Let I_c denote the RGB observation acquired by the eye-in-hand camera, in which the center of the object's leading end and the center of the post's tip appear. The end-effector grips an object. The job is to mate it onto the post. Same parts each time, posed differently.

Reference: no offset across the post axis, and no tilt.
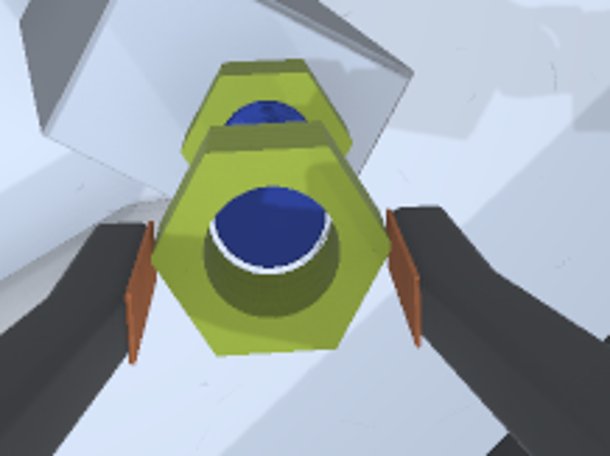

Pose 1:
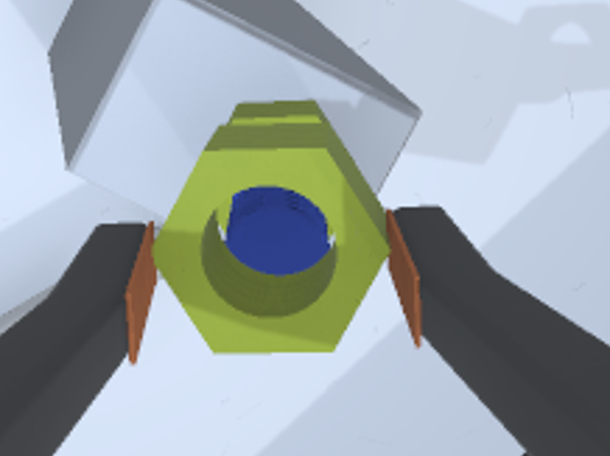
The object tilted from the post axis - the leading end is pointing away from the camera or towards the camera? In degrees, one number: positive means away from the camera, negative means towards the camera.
0
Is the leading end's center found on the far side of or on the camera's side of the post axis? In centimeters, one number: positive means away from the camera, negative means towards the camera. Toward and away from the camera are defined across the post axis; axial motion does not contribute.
-1.11
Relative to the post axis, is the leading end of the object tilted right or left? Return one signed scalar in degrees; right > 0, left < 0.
4
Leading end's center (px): (278, 216)
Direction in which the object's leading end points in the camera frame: [0.06, -0.11, 0.99]

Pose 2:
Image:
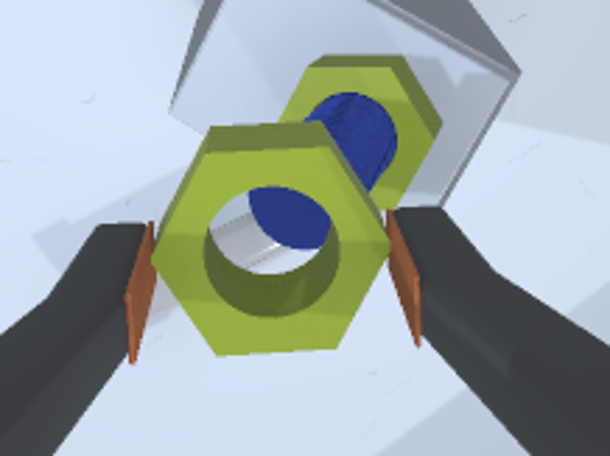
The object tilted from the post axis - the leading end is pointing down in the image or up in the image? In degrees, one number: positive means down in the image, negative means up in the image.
0
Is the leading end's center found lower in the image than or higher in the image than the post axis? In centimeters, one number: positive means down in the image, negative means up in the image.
0.06
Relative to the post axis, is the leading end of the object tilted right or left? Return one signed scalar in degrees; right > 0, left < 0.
-18
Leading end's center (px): (270, 215)
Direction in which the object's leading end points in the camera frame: [-0.05, -0.13, 0.99]

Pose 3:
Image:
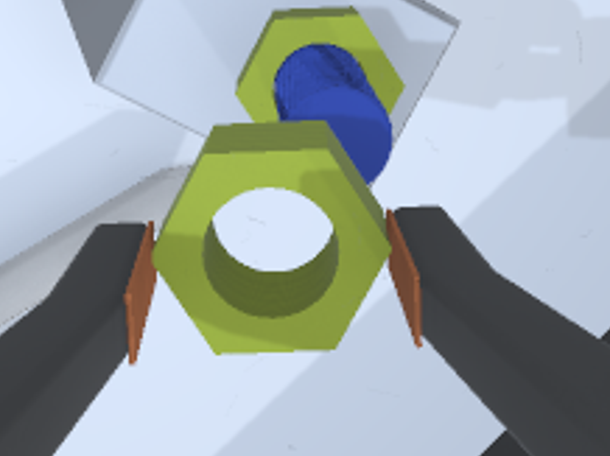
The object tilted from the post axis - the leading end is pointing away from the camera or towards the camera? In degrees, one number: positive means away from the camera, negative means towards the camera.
-1
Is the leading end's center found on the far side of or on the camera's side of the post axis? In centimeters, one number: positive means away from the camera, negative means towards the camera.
0.93
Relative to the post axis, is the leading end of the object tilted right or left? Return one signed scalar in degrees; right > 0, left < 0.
3
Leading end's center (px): (273, 213)
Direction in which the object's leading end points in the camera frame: [0.00, -0.15, 0.99]

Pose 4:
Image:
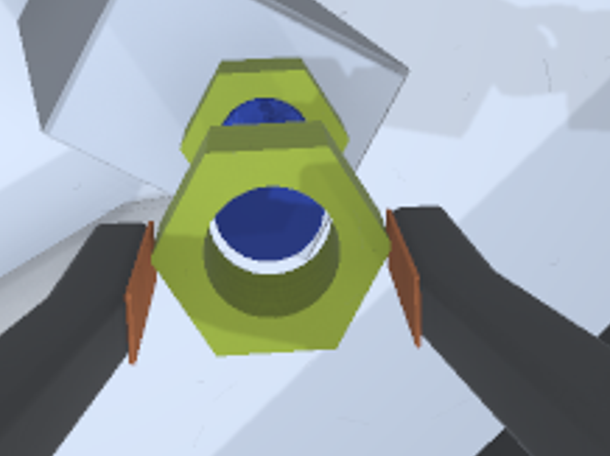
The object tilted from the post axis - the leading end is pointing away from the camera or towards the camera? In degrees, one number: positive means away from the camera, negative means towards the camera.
0
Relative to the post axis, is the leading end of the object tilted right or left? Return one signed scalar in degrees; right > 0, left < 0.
0
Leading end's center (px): (270, 215)
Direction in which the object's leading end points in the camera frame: [-0.05, -0.13, 0.99]
